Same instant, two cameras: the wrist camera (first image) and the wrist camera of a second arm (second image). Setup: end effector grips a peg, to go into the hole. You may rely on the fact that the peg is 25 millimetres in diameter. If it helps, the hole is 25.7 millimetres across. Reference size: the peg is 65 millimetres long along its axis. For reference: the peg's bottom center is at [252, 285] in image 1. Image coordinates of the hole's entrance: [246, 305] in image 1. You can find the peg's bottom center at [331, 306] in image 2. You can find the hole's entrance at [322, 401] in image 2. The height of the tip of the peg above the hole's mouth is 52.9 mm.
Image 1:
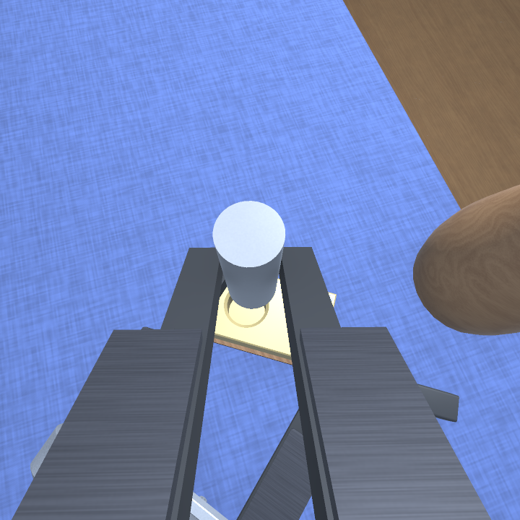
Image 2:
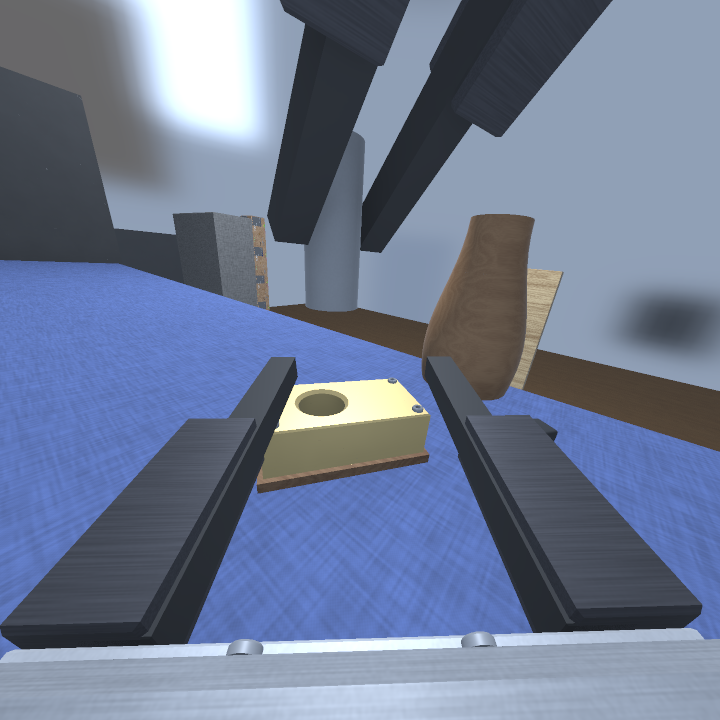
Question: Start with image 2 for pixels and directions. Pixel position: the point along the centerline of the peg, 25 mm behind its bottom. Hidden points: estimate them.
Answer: [332, 251]
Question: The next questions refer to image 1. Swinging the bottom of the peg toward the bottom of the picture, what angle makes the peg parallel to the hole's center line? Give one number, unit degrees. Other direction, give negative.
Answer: -1
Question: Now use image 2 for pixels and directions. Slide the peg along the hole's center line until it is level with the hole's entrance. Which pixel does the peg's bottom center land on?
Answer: [328, 400]
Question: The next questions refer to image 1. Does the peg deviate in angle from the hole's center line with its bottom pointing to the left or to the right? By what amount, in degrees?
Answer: Right, 1°
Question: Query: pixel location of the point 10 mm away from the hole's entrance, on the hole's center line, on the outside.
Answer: [246, 301]
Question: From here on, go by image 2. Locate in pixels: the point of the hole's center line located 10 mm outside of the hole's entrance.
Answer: [322, 385]
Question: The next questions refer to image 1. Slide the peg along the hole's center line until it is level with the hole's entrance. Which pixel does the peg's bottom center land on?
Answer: [252, 306]
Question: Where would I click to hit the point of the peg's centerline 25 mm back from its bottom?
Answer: [251, 269]
